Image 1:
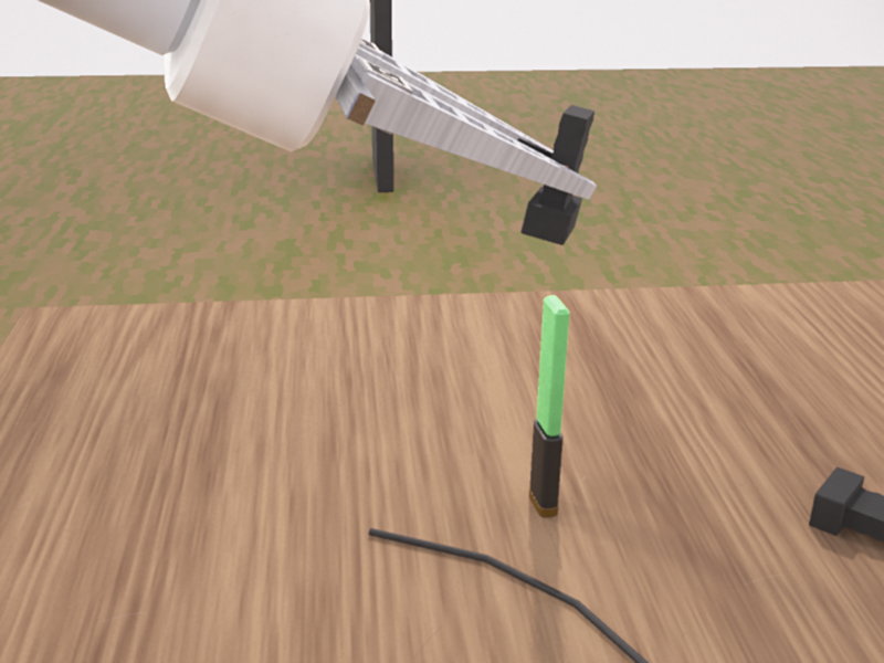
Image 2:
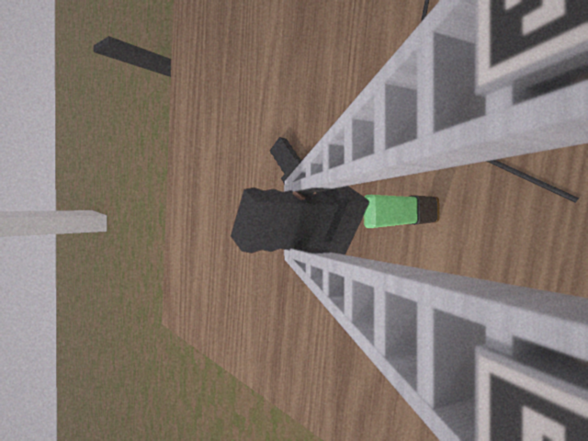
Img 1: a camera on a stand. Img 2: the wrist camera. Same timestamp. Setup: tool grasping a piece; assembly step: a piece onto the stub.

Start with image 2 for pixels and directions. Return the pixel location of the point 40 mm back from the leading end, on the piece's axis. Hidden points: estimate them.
(260, 220)
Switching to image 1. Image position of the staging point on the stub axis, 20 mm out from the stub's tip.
(559, 255)
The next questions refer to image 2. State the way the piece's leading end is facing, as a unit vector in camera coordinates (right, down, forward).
[0.78, 0.00, 0.62]
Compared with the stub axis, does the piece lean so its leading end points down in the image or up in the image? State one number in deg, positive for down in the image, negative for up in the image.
2
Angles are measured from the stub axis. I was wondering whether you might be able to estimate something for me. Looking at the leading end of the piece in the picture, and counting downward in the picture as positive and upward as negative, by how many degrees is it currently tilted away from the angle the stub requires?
+2°
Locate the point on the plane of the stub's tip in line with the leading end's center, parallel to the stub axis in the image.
(376, 218)
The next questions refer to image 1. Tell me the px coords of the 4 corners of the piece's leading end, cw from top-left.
(534, 214), (575, 226), (563, 246), (519, 233)
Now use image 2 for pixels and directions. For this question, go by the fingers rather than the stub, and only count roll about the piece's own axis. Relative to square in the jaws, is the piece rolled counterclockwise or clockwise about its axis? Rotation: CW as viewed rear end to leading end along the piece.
clockwise
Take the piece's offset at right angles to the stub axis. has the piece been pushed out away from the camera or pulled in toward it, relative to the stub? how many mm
pulled in toward the camera, 4 mm
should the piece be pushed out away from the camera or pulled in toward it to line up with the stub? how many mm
pushed out away from the camera, 4 mm
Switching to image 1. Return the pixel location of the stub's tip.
(556, 302)
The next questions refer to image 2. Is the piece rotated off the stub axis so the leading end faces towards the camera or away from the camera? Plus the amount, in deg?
towards, 11°
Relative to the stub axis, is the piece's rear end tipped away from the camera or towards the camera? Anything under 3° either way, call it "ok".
away
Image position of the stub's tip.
(368, 211)
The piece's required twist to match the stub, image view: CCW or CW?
CCW
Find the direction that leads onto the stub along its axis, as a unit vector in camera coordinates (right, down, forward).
[0.65, -0.03, 0.76]
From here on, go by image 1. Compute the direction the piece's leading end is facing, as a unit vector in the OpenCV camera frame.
[-0.20, 0.88, 0.43]
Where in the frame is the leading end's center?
(548, 229)
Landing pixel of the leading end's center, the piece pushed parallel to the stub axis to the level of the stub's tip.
(543, 299)
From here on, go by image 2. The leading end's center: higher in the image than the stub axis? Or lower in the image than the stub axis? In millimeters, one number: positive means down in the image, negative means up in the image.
4
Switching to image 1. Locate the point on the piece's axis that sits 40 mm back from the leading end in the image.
(574, 130)
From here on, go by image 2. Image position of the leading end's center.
(343, 220)
